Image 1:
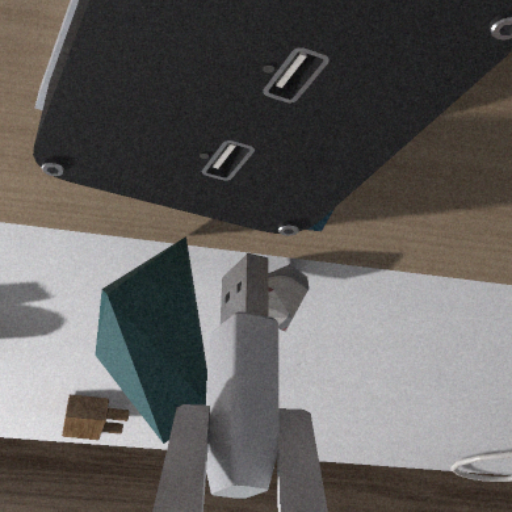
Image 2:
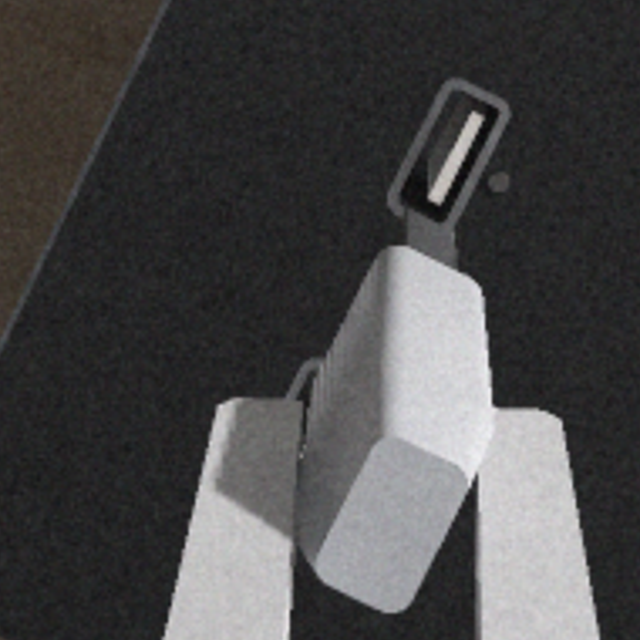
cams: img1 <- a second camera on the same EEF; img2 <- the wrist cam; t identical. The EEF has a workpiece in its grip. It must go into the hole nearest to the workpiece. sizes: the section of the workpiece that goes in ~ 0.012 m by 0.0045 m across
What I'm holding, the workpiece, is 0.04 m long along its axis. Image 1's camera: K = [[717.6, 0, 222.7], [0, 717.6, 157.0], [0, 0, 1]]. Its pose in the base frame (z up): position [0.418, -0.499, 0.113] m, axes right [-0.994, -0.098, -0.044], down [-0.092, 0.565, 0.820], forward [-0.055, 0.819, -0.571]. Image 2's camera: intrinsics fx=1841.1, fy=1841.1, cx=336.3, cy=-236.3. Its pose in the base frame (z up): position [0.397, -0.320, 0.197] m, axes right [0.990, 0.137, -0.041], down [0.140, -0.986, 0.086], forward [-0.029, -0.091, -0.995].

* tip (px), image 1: (244, 267)
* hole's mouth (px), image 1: (227, 161)
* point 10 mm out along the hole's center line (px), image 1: (225, 200)
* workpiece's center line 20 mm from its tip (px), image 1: (242, 370)
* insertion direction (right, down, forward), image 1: [0.04, -0.82, 0.57]
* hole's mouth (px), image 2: (448, 156)
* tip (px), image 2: (398, 283)
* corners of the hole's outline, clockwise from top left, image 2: (452, 86), (502, 110), (443, 226), (394, 202)
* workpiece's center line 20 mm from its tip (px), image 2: (395, 386)
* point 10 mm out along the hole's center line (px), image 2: (450, 189)
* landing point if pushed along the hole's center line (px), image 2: (401, 181)
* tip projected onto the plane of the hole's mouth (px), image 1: (248, 154)
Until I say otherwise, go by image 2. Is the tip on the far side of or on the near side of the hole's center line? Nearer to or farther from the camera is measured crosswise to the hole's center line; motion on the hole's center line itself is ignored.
far side
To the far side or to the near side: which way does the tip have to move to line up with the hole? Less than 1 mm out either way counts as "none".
near side
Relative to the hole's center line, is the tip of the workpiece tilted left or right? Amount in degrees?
0 deg
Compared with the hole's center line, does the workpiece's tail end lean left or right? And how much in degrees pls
0 deg
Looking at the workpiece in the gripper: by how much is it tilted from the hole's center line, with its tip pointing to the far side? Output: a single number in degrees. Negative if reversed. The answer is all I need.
0
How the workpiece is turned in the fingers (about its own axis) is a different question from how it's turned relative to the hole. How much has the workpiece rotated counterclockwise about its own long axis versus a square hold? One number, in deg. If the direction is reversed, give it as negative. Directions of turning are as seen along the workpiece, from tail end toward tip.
-24
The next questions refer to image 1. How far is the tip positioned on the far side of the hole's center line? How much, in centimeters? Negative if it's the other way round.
-0.27
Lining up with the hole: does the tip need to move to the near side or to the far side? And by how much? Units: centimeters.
0.27 cm to the far side
